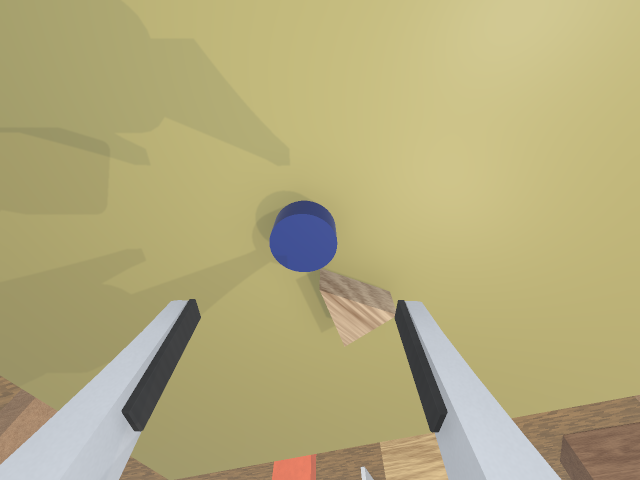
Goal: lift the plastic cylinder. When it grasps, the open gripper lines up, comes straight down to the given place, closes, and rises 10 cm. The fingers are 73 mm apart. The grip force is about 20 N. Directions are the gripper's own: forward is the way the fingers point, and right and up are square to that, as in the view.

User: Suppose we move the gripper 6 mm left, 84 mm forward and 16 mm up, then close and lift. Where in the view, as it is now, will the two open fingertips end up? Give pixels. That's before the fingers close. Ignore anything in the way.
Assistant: (236, 189) and (356, 189)

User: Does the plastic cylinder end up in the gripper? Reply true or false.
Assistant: false

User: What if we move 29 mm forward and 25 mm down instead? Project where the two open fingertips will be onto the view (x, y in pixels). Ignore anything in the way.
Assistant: (231, 303) and (374, 304)

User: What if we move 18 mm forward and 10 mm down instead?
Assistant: (219, 295) and (382, 295)

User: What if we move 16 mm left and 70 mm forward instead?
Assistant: (218, 223) and (340, 223)

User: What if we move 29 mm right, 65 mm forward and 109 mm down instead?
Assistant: (299, 350) and (392, 351)
